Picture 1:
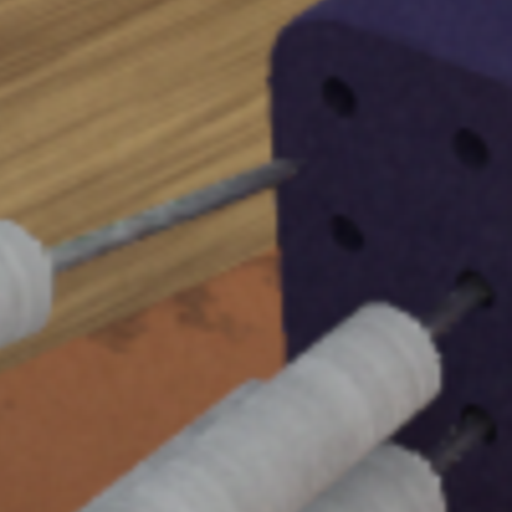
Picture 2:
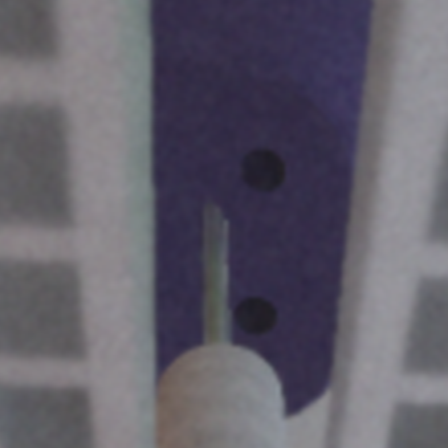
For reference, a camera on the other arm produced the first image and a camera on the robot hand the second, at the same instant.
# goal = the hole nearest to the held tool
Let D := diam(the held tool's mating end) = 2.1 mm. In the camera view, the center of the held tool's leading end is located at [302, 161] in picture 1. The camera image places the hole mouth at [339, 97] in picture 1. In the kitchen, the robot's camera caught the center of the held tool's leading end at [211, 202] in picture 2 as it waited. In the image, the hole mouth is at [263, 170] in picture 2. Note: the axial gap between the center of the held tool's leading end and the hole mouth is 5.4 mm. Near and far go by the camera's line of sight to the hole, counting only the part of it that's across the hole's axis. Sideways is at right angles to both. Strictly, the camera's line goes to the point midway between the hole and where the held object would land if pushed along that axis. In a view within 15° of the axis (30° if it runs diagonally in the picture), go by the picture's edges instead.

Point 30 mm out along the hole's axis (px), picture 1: [102, 262]
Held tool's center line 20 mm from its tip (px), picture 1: [127, 231]
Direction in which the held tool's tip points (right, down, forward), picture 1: [0.73, -0.17, 0.66]
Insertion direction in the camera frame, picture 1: [0.66, -0.33, 0.67]
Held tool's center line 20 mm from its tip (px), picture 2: [215, 321]
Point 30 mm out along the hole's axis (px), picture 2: [213, 381]
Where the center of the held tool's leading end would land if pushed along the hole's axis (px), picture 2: [220, 167]
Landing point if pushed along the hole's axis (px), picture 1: [341, 133]
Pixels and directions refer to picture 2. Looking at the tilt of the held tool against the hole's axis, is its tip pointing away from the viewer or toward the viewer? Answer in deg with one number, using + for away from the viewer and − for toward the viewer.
7
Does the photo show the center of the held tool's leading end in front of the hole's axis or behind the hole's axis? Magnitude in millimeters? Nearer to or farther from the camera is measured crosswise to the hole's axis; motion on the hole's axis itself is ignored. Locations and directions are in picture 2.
Behind, 0.8 mm
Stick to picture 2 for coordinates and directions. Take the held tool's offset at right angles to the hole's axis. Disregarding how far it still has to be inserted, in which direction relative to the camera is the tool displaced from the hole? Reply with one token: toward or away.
away
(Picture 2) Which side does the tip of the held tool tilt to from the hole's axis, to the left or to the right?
Left
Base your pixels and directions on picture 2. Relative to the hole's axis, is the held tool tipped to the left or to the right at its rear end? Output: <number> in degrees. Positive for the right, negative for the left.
8
